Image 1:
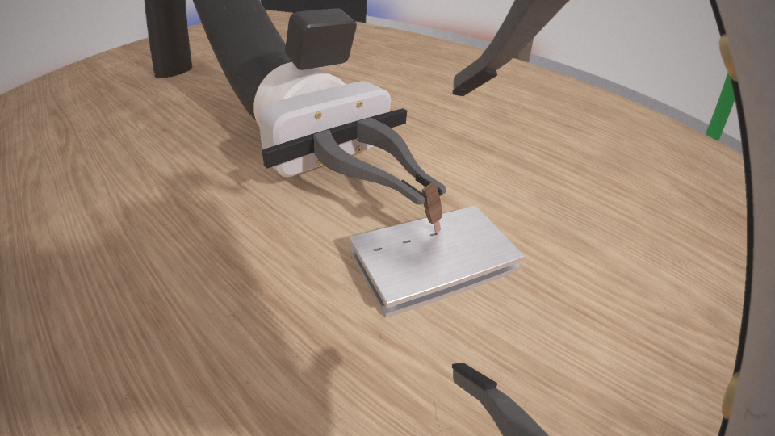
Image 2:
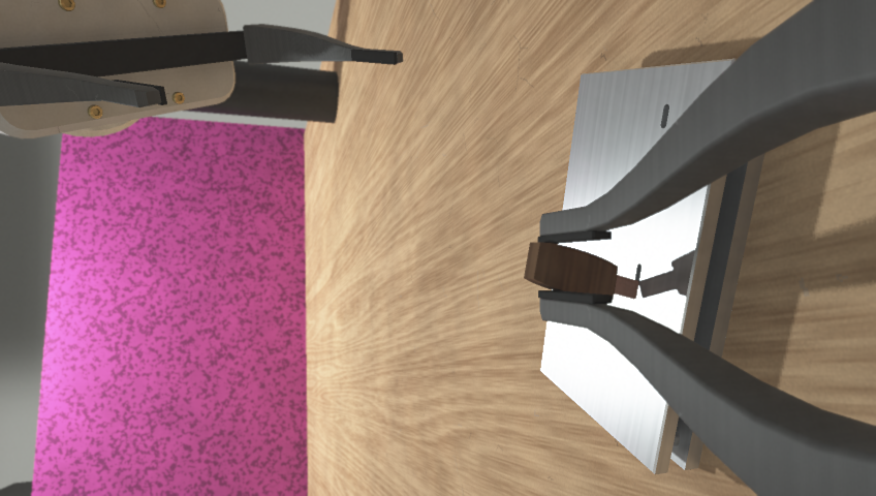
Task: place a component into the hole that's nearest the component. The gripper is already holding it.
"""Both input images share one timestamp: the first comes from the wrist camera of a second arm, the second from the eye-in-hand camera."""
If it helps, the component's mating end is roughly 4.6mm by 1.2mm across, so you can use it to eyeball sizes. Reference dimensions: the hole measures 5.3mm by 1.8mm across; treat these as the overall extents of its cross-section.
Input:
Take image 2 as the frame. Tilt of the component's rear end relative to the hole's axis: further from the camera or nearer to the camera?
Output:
Nearer

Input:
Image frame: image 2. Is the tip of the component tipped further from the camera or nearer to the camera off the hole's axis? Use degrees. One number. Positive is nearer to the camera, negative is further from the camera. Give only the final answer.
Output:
-13

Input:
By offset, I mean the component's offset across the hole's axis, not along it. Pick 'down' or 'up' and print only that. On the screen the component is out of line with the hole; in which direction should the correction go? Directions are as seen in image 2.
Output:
up

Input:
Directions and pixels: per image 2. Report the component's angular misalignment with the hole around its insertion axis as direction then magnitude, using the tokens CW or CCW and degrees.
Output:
CCW 15

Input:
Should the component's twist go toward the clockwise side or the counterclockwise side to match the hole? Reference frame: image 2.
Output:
clockwise

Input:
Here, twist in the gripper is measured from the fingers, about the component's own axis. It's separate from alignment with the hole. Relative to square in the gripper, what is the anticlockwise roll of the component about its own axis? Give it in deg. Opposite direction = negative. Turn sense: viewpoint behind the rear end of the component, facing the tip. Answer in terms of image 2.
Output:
-1

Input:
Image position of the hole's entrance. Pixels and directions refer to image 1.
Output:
(433, 234)

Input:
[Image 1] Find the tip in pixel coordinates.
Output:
(438, 231)

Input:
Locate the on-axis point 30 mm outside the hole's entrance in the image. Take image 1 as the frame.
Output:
(440, 193)

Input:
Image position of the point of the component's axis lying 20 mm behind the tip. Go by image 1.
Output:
(432, 204)

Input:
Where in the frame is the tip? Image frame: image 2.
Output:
(636, 290)

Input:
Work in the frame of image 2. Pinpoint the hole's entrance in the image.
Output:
(638, 274)

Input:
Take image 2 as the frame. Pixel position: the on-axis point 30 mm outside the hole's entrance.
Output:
(523, 274)

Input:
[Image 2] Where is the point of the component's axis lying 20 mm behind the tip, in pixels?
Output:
(575, 272)

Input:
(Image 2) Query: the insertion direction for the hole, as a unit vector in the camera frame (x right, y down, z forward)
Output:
[0.95, 0.01, 0.32]

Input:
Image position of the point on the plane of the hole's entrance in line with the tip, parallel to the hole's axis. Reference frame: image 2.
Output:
(638, 290)

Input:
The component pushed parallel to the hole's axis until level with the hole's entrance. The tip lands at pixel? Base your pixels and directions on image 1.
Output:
(438, 232)

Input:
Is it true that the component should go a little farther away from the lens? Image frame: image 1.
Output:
No

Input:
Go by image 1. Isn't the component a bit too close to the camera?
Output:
No

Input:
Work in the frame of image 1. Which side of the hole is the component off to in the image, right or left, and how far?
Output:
Right, 2 mm
